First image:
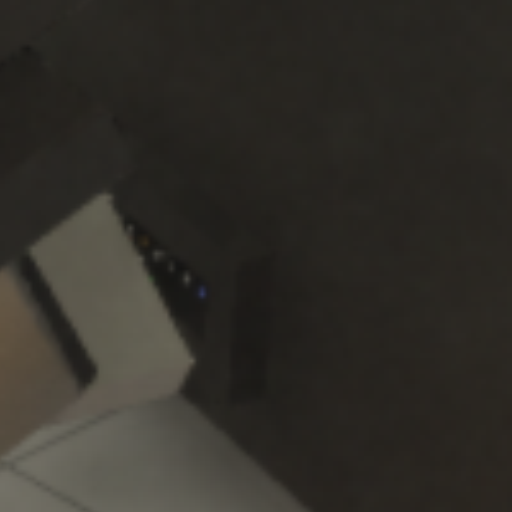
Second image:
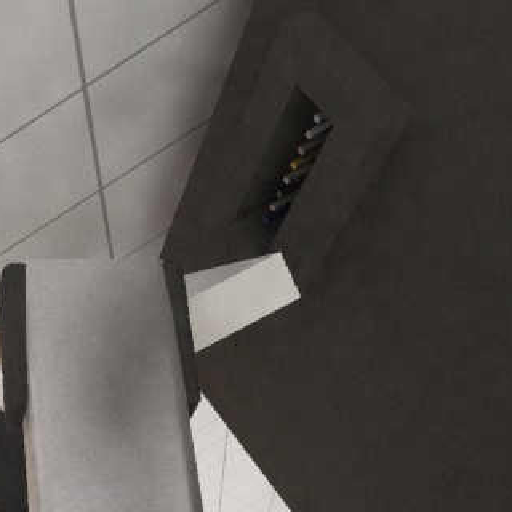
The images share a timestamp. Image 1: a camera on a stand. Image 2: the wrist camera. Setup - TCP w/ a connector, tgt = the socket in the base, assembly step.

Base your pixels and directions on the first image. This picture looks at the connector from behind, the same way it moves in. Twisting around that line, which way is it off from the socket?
Clockwise.
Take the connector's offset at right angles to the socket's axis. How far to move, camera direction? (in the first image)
10.5 mm away from the camera.
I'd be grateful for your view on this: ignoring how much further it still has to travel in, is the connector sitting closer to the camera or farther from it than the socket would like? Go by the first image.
closer
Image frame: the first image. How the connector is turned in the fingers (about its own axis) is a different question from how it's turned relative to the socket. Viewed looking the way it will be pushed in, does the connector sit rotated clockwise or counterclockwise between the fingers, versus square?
clockwise
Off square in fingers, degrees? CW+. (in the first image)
+28°
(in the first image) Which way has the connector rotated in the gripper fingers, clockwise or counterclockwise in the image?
Clockwise
